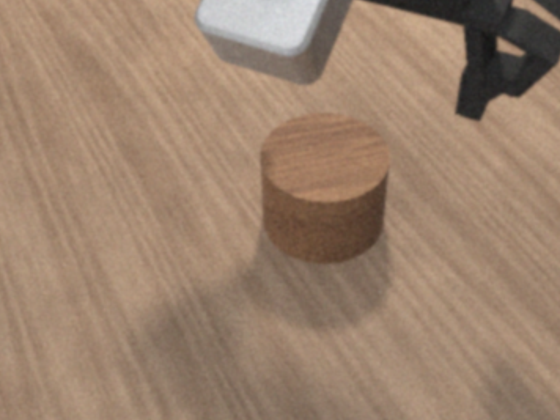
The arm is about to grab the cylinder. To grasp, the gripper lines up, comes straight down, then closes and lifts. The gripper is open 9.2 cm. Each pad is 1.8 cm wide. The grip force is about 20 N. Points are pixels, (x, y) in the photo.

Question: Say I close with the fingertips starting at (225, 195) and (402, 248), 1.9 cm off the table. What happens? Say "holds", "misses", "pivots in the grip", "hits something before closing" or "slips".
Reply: holds
